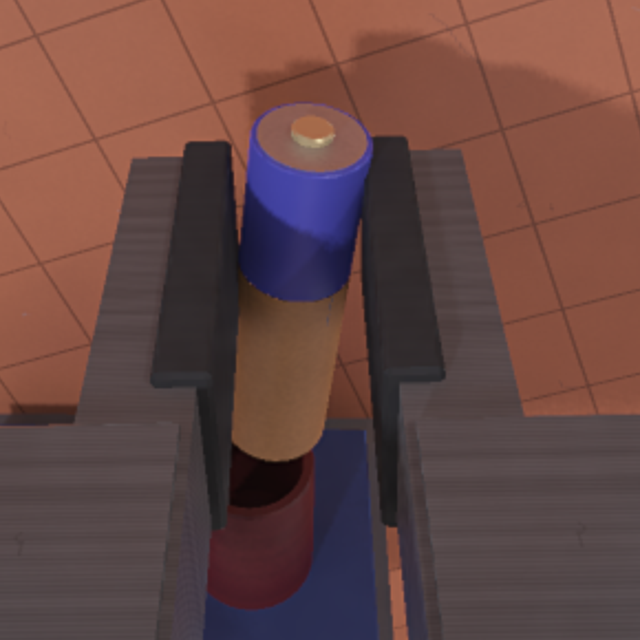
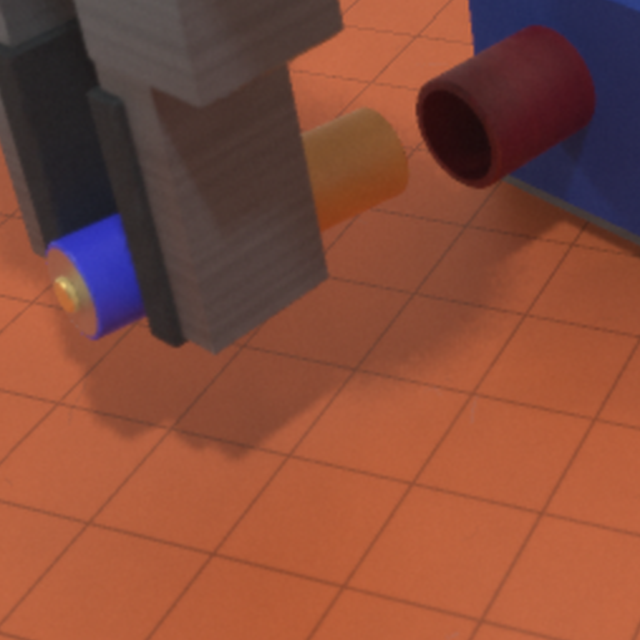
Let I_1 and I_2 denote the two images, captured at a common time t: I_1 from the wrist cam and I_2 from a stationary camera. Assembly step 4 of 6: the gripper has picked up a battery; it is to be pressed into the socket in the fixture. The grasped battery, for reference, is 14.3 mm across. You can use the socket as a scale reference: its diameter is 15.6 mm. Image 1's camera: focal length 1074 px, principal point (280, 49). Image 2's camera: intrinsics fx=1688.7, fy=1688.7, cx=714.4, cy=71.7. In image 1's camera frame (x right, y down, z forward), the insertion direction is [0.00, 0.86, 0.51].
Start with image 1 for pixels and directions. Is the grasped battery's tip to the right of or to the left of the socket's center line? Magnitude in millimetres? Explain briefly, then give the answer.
Tip at (273, 418), socket at (250, 462)
Gap along the axis ≈ 11.8 mm
Pushed straight in, it lands at (273, 473)
Its miss has a component of 22.6 px to the right
Scale that way ≈ 6.79 px/mm
Offset = 22.6 / 6.79 = 3.3 mm
So: Right, 3.3 mm
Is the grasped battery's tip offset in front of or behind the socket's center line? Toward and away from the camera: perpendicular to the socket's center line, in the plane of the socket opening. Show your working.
Image 1: tip at (273, 418), socket at (250, 462)
Image 2: tip at (382, 150), socket at (456, 135)
Let g be the gap along the axis, d the offset away from image 1's camera, and s the offset to the right in image 1
s ≈ 3.3 mm
In image 1 it looks 5.6 mm out along the axis: 0.62 g + 0.79 d - 0.01 s = 5.6
In image 2 it looks -3.7 mm across the axis (down is positive): 0.81 d - 0.59 s = -3.7
Solving: g = 11.8 mm, d = -2.2 mm
So: In front
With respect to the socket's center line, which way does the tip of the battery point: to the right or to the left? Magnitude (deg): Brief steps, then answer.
Tip at (273, 418)
50 mm back along its center line: (312, 136)
If it were straight, that would be at (271, 126)
The difference has a component of 39.8 px to the right
At about 8.58 px/mm, that's 39.8 / 8.58 = 4.6 mm
Its back end leans asin(4.6 / 50) = 5° that way, so its tip points to the left
So: Left, 5°
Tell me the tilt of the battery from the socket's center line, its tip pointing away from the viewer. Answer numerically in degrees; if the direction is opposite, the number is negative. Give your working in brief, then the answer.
Tip at (273, 418)
50 mm back along its center line: (312, 136)
If it were straight, that would be at (271, 126)
The difference has a component of 8.4 px toward the viewer
At about 4.96 px/mm, that's 8.4 / 4.96 = 1.7 mm
Its back end leans asin(1.7 / 50) = 2° that way, so its tip points away from the viewer
So: 2
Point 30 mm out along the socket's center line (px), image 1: (247, 313)
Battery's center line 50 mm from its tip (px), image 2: (71, 292)
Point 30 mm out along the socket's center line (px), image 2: (303, 225)
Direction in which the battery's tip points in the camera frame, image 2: [0.70, -0.35, 0.62]
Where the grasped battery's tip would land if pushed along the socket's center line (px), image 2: (439, 117)
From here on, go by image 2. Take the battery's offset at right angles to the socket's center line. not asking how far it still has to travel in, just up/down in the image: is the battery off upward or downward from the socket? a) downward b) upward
b
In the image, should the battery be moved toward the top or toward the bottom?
Bottom
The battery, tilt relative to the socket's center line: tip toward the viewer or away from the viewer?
Toward
